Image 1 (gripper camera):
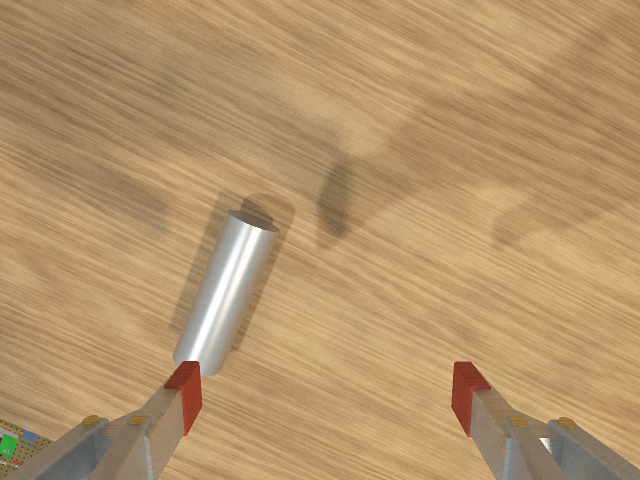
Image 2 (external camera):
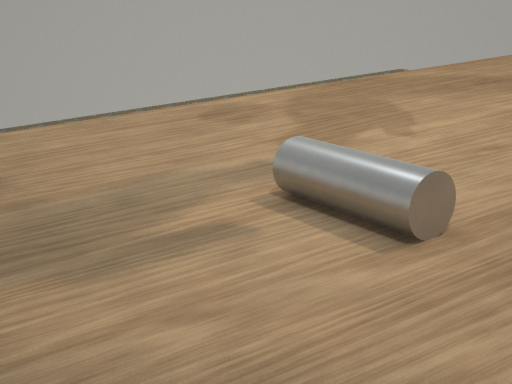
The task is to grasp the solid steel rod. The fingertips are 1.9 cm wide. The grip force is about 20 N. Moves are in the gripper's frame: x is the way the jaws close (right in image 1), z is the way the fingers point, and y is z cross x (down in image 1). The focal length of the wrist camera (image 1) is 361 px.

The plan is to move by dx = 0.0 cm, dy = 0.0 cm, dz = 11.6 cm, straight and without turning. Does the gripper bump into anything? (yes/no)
yes
